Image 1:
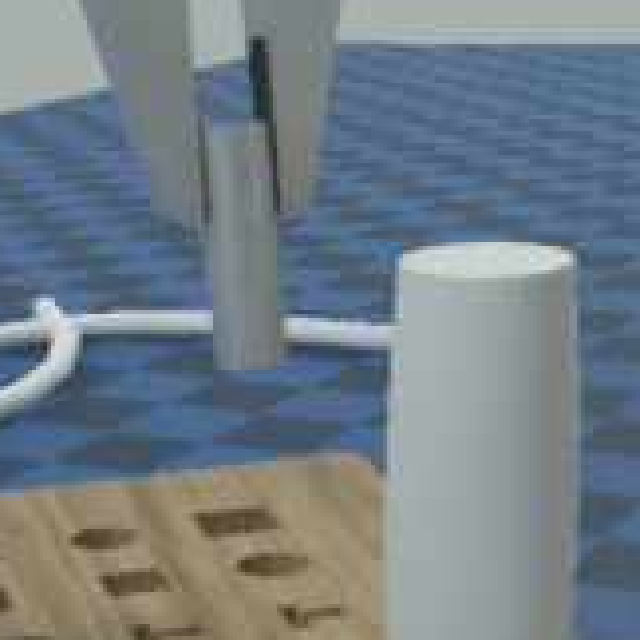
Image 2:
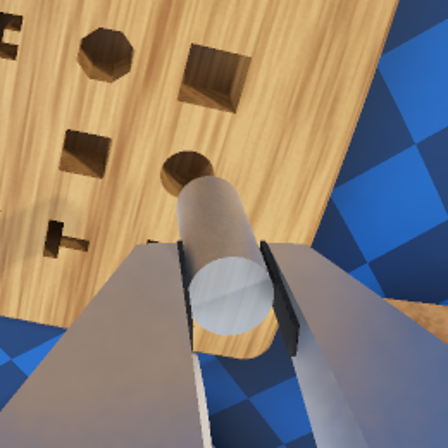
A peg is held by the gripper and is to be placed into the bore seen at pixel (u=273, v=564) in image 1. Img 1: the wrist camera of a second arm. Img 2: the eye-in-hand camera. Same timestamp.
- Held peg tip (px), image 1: [253, 363]
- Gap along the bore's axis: 27.8 mm
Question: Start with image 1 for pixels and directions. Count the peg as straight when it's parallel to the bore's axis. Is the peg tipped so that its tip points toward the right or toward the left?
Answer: Its tip points toward the right.
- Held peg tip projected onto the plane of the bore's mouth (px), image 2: [198, 139]
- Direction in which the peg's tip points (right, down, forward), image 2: [0.01, -0.35, 0.94]
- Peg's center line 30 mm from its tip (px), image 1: [231, 147]
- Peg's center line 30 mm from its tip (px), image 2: [228, 286]
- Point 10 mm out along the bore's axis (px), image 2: [189, 198]
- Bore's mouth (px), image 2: [187, 175]
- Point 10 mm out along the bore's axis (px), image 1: [271, 499]
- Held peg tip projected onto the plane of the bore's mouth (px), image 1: [259, 546]
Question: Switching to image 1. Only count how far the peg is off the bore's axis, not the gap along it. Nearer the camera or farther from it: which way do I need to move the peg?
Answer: Nearer the camera.
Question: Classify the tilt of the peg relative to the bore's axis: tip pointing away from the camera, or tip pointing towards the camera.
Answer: Towards
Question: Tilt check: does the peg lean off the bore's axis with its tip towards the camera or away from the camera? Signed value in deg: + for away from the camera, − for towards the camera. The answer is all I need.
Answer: -8.5
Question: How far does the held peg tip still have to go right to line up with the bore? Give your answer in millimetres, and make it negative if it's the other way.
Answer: 2.0
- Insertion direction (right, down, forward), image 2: [0.01, -0.50, 0.87]
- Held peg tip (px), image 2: [208, 207]
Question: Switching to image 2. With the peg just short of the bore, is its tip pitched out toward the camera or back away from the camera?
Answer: Back away from the camera
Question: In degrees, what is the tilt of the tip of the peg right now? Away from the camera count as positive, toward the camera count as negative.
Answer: +9.2°
